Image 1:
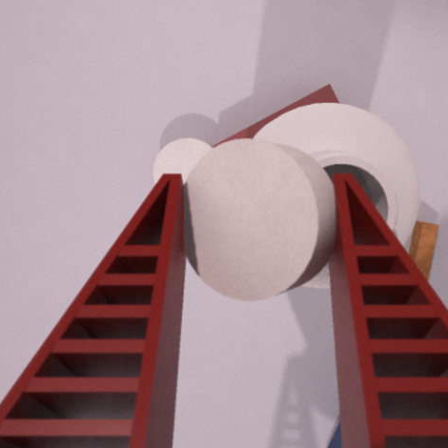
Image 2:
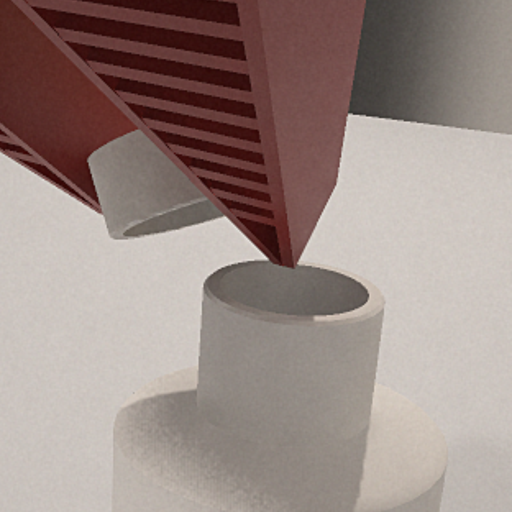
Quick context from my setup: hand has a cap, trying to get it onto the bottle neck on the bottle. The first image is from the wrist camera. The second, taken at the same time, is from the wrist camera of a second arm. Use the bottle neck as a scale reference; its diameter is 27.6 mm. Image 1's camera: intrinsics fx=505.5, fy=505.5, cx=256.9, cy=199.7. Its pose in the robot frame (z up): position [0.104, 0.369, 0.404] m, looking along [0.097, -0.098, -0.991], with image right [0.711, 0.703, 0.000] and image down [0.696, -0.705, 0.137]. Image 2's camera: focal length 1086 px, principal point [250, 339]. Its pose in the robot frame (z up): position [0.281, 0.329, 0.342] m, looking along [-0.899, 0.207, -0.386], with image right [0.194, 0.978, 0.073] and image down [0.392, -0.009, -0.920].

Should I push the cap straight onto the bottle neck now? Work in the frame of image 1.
No. Tilt the cap's rear end 29 deg right and 6 deg down in the image, pivoting on its leading end. Move the cap 16.6 mm right. Then slide it straight on.
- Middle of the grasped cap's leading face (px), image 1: [271, 217]
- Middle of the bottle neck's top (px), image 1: [340, 211]
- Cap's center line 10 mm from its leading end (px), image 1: [248, 219]
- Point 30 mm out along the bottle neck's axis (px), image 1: [367, 238]
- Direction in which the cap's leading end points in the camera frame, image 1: [0.49, -0.01, 0.87]
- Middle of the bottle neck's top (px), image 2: [294, 288]
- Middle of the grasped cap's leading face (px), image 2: [209, 210]
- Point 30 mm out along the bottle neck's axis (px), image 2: [313, 88]
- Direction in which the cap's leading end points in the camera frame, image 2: [0.28, 0.96, 0.01]
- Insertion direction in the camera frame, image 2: [-0.07, 0.92, 0.39]
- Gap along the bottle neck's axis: 8.5 mm
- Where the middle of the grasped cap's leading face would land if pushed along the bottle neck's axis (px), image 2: [206, 261]
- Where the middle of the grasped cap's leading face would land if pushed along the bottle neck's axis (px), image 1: [270, 211]
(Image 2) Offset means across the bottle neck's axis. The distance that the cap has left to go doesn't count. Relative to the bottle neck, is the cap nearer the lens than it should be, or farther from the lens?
Farther
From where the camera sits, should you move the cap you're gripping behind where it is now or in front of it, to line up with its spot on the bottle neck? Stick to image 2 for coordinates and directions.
In front
